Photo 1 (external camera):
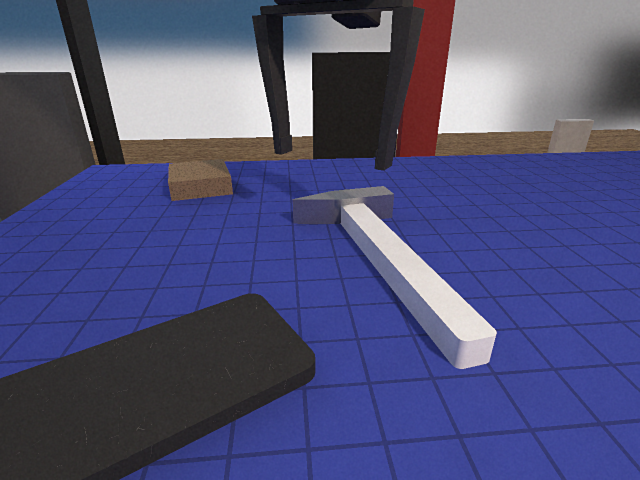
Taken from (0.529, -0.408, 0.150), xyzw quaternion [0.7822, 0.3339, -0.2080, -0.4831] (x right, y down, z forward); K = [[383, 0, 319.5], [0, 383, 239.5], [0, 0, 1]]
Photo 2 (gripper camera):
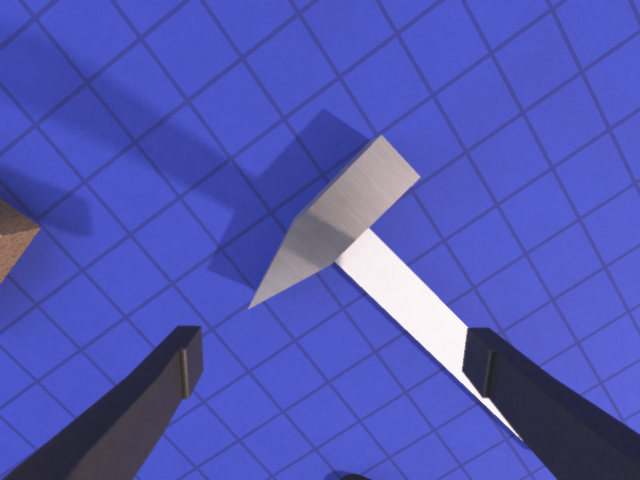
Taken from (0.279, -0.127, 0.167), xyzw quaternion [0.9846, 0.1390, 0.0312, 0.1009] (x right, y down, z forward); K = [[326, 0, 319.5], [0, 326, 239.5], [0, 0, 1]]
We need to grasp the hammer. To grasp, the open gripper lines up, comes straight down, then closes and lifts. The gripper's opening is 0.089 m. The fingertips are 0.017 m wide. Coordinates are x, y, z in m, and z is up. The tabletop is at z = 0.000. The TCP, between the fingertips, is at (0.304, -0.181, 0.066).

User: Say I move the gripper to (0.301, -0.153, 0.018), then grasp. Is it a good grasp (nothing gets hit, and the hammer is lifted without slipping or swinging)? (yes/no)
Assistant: yes

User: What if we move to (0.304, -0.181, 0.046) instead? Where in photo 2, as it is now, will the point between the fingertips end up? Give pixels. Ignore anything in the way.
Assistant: (331, 321)

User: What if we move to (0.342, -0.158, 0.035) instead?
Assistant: (430, 284)

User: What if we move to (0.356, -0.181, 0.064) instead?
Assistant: (472, 379)

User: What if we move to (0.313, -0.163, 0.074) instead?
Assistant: (382, 316)

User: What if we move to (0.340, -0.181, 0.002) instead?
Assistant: (389, 301)

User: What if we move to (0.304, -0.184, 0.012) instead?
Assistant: (325, 296)

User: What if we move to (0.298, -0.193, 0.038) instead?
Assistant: (308, 334)

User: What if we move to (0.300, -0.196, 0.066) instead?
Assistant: (314, 382)
